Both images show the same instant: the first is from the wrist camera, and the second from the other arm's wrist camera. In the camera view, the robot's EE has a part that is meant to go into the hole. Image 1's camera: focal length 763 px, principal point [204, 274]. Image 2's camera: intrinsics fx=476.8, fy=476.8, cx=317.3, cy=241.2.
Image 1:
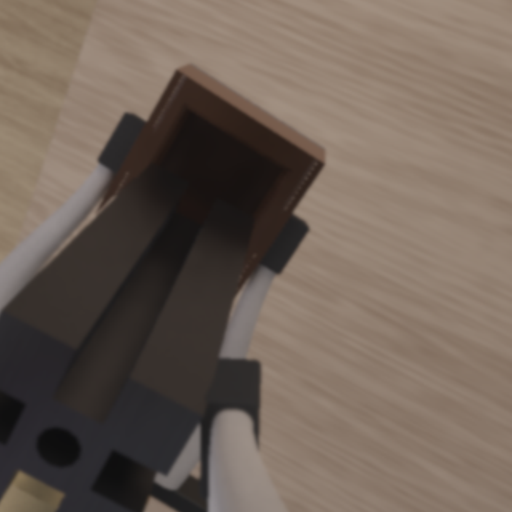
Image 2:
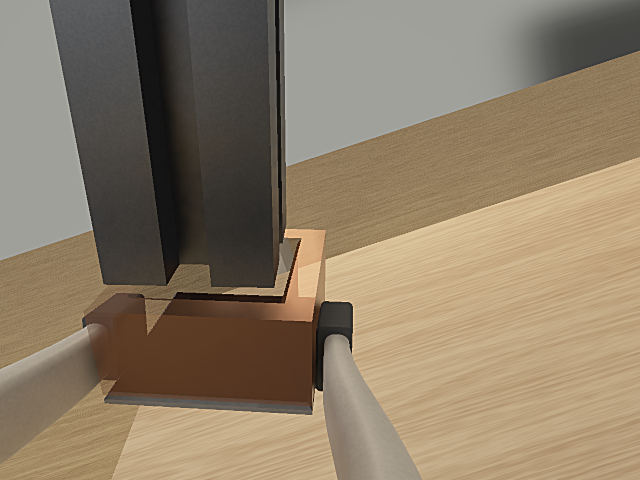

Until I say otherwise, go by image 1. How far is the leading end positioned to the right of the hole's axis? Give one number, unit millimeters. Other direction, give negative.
-6
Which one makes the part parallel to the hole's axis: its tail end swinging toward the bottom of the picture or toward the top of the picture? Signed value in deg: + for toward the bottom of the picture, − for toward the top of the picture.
-0.4
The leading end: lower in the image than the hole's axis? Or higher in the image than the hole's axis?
lower
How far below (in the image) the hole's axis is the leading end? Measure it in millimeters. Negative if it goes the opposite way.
11
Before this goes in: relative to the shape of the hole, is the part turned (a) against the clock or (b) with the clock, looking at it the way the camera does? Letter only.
a
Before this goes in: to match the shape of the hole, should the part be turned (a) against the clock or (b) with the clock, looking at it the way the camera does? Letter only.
b
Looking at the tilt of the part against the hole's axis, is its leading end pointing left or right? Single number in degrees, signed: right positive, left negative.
-0.7
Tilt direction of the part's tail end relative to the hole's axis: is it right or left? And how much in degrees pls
0.7 degrees right
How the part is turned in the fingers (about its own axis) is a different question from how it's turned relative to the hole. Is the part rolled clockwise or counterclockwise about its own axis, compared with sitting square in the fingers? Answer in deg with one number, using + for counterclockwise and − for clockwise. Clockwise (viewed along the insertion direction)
-27.3
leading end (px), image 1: [177, 239]
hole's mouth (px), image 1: [206, 189]
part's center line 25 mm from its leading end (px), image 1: [159, 271]
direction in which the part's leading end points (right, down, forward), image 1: [0.13, -0.33, 0.93]
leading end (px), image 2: [207, 249]
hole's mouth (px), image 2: [224, 264]
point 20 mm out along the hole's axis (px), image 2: [217, 182]
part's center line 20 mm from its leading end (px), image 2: [199, 153]
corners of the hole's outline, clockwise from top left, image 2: [182, 236], [297, 239], [280, 300], [133, 294]
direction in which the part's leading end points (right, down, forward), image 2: [-0.02, 0.91, 0.41]
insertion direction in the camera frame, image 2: [0.00, 0.91, 0.41]
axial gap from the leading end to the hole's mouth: 10 mm
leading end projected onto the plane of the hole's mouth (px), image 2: [211, 291]
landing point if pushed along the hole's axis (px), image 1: [183, 229]
